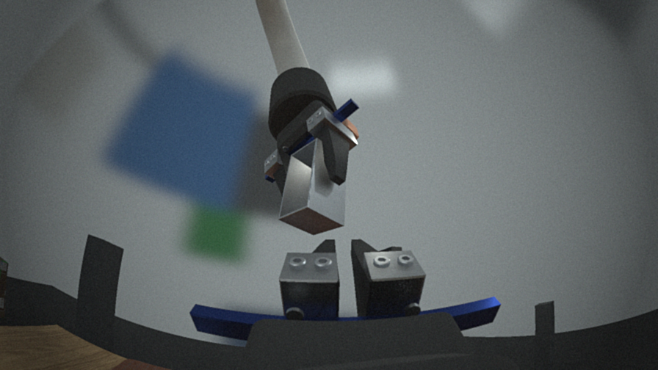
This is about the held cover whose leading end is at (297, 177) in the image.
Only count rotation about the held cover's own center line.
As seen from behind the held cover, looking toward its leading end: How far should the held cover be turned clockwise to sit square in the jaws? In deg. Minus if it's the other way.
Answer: 16

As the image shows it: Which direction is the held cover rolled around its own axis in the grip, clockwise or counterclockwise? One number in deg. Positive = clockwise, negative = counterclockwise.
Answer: 16

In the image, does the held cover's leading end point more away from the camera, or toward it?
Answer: toward

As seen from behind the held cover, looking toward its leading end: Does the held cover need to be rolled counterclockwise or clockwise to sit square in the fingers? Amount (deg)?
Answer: clockwise, 16°

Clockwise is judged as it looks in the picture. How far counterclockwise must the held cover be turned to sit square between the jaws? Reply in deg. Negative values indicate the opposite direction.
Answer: 16
